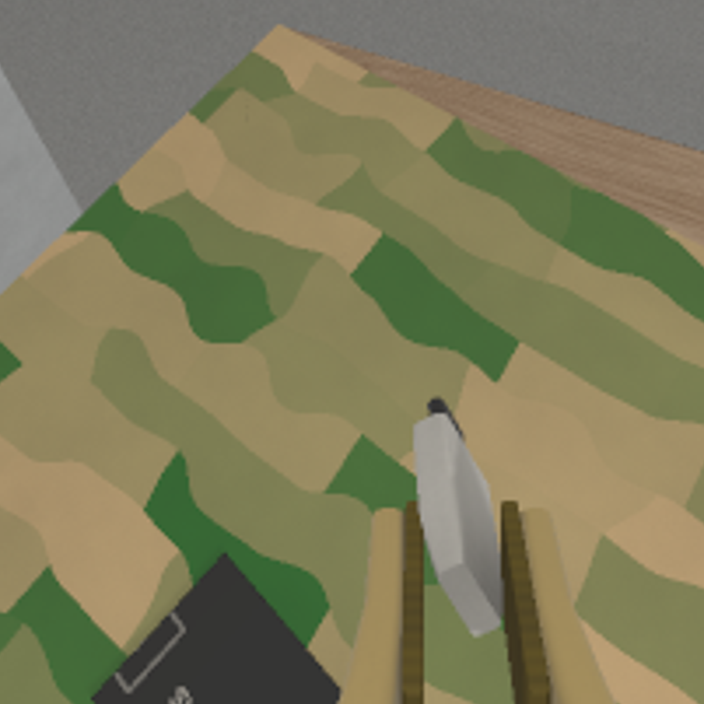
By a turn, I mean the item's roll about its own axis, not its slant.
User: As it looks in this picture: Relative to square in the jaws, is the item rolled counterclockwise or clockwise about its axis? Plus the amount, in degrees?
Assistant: counterclockwise, 27°
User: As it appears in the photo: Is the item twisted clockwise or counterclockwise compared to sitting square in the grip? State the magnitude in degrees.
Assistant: counterclockwise, 27°
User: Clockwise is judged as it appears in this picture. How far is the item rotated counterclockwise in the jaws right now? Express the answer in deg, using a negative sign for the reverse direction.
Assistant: 27
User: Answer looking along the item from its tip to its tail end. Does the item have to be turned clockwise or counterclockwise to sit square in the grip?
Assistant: counterclockwise
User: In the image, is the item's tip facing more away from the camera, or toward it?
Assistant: away
